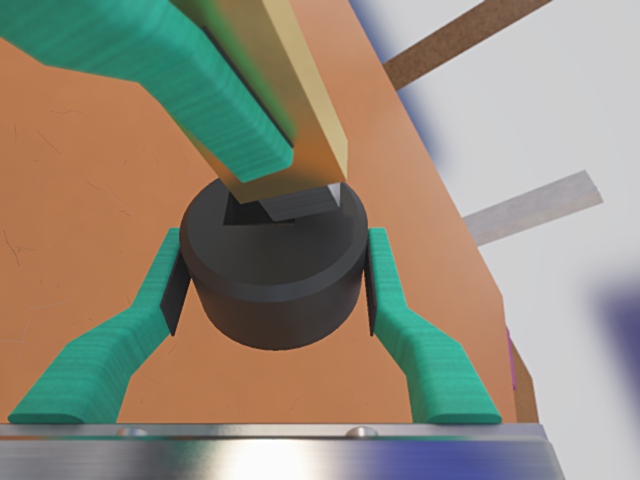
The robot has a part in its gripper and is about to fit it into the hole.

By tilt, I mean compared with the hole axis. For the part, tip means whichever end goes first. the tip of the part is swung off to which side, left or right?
right
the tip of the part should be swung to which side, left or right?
left
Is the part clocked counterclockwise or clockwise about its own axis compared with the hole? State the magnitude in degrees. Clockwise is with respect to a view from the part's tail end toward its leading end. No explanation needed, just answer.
Clockwise, 3.8°
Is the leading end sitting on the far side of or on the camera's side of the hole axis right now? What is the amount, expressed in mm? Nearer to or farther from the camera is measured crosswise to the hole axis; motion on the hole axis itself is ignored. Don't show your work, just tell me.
Camera's side, 2.0 mm
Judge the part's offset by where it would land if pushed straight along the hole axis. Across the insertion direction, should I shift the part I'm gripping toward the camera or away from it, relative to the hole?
I should shift it away from the camera.
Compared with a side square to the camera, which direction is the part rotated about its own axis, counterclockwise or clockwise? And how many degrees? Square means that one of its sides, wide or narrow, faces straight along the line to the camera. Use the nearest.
Clockwise, 26.5°
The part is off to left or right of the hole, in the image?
Right
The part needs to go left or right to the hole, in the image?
Left
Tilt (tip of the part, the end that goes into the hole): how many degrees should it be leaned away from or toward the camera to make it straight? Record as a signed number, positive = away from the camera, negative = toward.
-1.7°
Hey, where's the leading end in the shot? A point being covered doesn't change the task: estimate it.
x=308, y=197
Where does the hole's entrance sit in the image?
x=260, y=207
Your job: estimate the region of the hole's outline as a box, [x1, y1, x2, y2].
[222, 190, 296, 225]
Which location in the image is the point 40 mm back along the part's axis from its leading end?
x=214, y=40
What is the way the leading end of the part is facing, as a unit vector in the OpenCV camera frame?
[0.35, 0.55, 0.76]
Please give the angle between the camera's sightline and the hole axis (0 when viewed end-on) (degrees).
44.9°
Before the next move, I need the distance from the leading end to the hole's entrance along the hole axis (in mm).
3.8 mm
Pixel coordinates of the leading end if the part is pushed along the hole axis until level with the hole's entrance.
x=308, y=209
